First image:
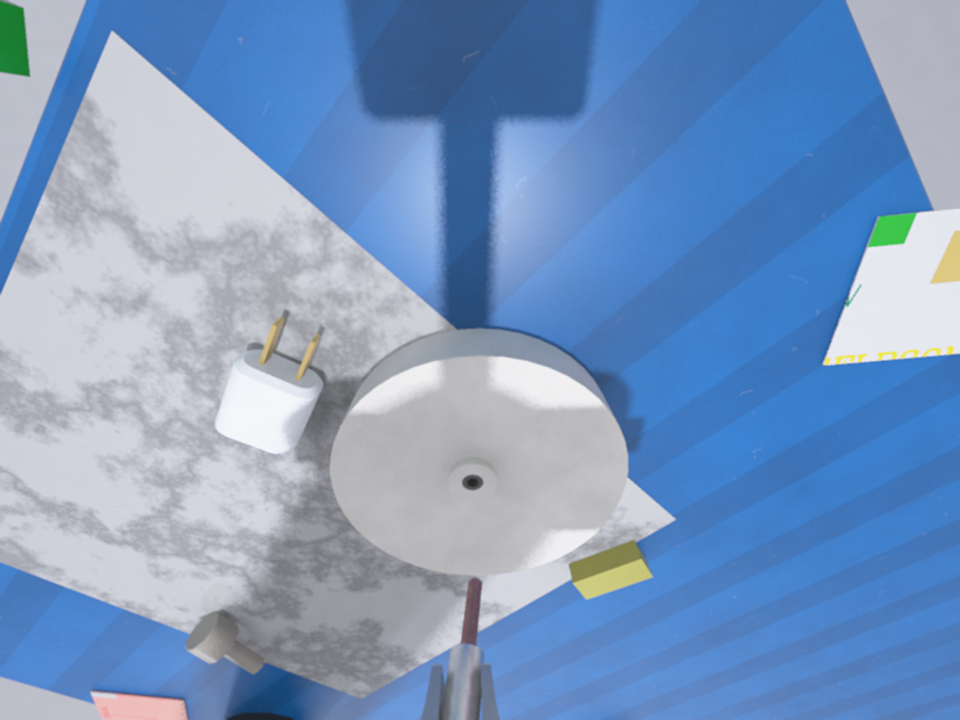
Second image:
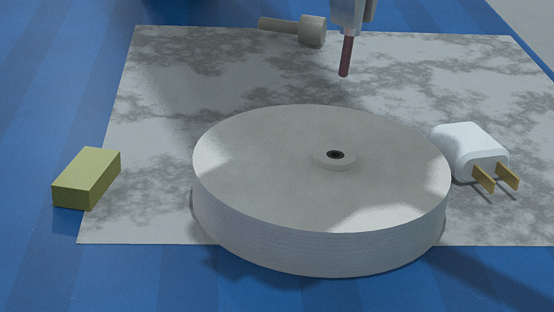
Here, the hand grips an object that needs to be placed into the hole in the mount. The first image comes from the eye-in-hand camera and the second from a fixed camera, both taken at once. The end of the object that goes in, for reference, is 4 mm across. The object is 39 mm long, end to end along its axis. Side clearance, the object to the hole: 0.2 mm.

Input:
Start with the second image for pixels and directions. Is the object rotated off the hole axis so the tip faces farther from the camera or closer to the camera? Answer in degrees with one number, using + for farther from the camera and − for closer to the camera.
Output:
-6

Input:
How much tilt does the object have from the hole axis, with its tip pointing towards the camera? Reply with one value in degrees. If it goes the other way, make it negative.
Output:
6

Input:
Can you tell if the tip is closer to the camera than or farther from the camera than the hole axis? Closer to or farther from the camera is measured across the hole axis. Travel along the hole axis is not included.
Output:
closer
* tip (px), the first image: (475, 580)
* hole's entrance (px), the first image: (472, 482)
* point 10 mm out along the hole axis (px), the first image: (472, 504)
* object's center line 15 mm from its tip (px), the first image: (469, 639)
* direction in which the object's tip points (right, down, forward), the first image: [0.10, -0.48, 0.87]
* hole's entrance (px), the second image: (335, 154)
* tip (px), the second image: (342, 76)
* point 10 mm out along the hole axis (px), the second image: (337, 134)
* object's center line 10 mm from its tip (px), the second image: (346, 52)
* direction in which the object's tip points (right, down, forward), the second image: [-0.12, 0.91, 0.40]
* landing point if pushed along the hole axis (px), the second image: (334, 155)
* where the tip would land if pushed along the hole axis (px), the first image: (475, 481)
